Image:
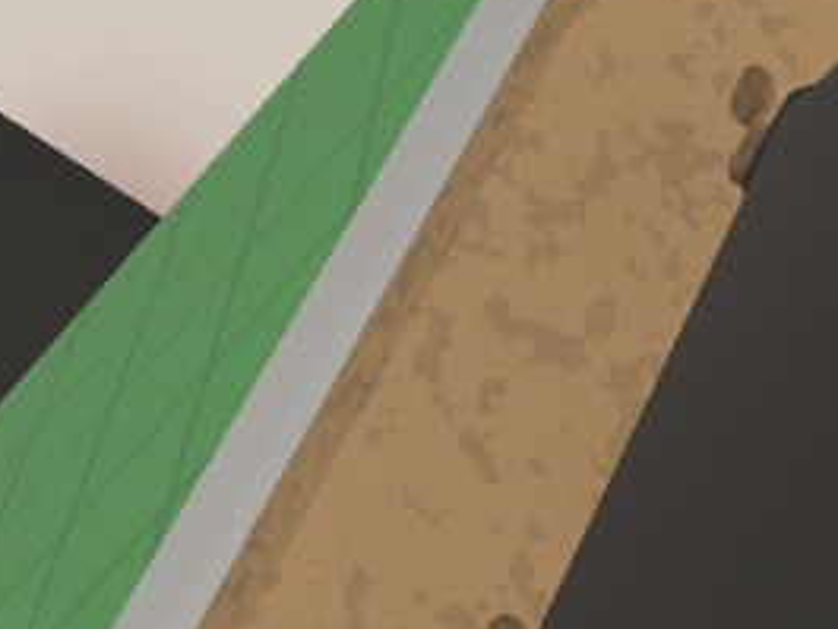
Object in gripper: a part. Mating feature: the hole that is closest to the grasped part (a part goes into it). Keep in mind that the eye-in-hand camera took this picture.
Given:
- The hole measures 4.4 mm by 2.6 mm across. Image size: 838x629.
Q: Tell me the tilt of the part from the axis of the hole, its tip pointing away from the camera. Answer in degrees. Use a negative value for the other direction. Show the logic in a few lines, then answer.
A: If it were straight, the part would be seen about 38° from end-on
It's seen about 29° from end-on
Its back end leans 38 - 29 = 9° nearer to the camera, so its tip points further from the camera
So: 9

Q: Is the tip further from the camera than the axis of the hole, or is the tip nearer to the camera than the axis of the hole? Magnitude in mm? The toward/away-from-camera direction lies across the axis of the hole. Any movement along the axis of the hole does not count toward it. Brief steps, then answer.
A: Tip at (749, 157), hole at (752, 96)
Gap along the axis ≈ 2.9 mm
Pushed straight in, it lands at (723, 170)
Its miss has a component of 59.2 px nearer to the camera
Scale that way ≈ 12.89 px/mm
Offset = 59.2 / 12.89 = 4.6 mm
So: nearer, 4.6 mm

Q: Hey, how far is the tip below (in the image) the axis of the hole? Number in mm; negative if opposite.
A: 3.2
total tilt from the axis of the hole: 12 deg
